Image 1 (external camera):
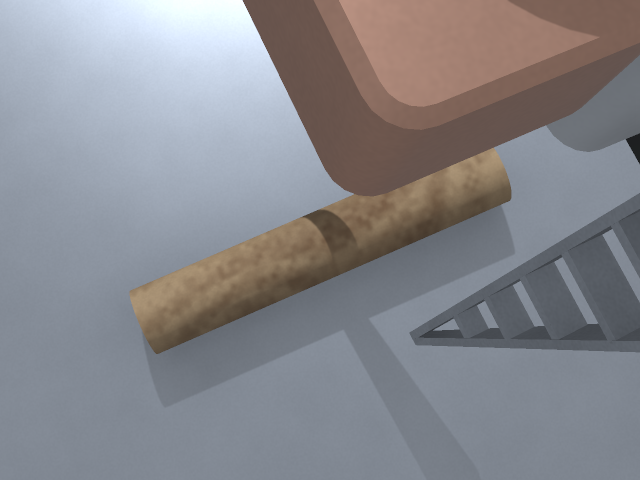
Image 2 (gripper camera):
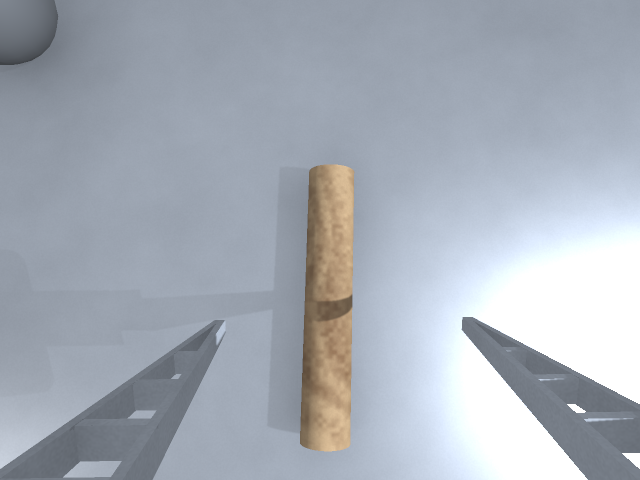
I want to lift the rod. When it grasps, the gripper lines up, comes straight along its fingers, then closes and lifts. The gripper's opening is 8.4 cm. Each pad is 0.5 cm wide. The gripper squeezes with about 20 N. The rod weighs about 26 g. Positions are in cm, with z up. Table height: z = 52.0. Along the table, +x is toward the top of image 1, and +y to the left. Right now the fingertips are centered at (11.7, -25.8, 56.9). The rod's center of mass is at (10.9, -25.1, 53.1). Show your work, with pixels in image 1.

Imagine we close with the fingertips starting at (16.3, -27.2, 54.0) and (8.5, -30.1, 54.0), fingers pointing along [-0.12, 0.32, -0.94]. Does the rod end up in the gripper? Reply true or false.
Open fingertips: (389, 69) and (491, 320)
Their height above the table: 2.0 cm
Way in: clear.
The fingers overlap it by 0.2 cm from their tips.
They meet a corner or a slope.
That's too steep for friction to hold.
Answer: false
